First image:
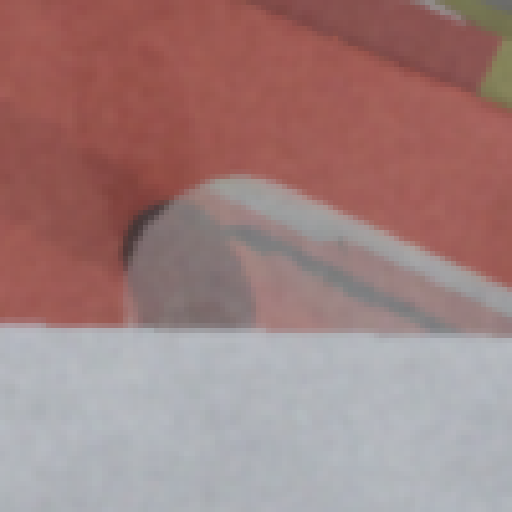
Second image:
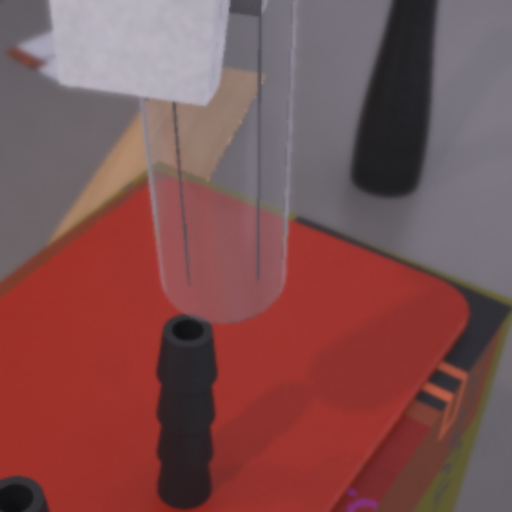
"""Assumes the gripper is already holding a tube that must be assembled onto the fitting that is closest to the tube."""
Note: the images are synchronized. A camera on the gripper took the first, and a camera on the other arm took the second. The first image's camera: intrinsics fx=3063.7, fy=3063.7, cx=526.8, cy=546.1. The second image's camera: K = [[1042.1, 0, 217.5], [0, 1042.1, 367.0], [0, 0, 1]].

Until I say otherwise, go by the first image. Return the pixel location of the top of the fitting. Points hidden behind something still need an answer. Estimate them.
[206, 328]
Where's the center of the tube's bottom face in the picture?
[235, 292]
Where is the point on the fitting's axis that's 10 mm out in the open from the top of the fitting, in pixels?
[220, 361]
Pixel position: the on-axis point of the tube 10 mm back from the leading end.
[294, 326]
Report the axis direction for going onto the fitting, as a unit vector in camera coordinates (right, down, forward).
[-0.18, -0.25, 0.95]
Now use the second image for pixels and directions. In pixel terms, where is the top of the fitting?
[187, 330]
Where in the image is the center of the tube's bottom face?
[223, 274]
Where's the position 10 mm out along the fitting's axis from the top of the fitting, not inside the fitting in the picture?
[189, 260]
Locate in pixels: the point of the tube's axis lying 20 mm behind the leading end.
[217, 136]
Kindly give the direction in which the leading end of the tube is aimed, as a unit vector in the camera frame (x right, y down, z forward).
[0.03, 0.55, 0.84]
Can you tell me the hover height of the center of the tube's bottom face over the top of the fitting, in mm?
9.5 mm
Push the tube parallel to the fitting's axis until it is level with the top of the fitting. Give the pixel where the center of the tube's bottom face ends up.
[219, 340]
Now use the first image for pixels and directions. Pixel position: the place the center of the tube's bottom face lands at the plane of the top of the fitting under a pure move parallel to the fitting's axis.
[221, 264]
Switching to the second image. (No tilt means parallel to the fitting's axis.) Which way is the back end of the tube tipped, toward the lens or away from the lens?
Toward the lens
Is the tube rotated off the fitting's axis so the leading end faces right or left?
Right
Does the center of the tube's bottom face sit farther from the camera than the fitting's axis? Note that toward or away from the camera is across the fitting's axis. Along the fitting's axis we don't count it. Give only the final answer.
No
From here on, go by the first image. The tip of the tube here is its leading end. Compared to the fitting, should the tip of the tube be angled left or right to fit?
Right.
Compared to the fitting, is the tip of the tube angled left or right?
Left.
